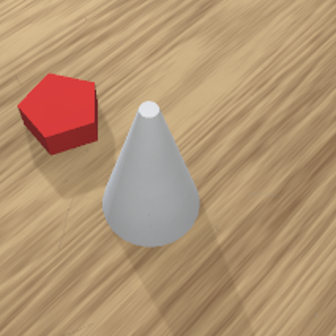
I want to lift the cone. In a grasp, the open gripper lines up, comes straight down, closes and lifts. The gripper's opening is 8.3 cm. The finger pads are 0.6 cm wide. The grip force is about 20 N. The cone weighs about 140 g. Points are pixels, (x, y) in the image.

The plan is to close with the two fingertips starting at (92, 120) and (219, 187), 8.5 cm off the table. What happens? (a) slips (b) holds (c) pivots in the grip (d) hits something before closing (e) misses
a
